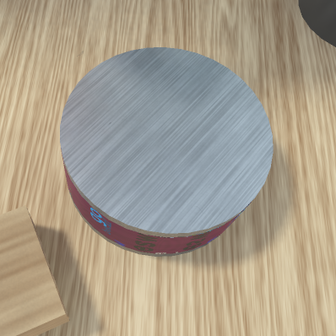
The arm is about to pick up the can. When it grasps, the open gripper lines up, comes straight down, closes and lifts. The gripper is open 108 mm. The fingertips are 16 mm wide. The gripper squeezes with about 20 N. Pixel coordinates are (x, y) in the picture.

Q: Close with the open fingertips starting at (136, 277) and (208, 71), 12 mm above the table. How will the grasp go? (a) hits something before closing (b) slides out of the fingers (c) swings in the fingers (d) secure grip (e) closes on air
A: d
